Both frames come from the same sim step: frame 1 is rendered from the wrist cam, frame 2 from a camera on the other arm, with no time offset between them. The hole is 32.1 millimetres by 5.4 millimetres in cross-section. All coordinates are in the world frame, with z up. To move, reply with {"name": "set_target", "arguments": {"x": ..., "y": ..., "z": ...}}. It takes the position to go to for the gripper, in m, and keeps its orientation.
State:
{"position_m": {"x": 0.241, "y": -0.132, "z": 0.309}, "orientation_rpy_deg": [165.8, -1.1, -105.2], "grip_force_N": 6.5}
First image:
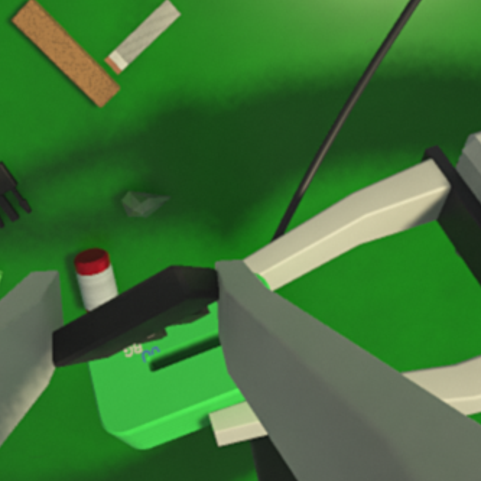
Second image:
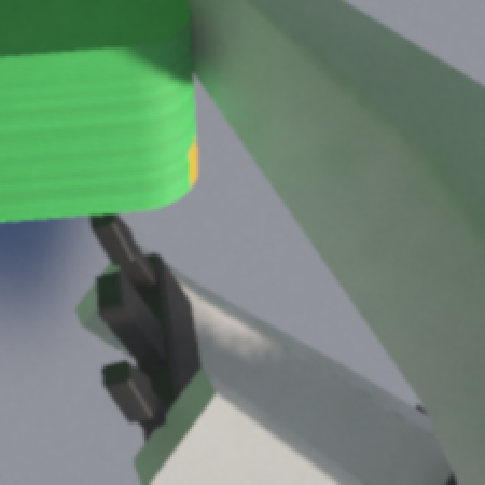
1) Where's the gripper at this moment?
{"x": 0.241, "y": -0.132, "z": 0.309}

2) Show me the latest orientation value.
[165.8, -1.1, -105.2]
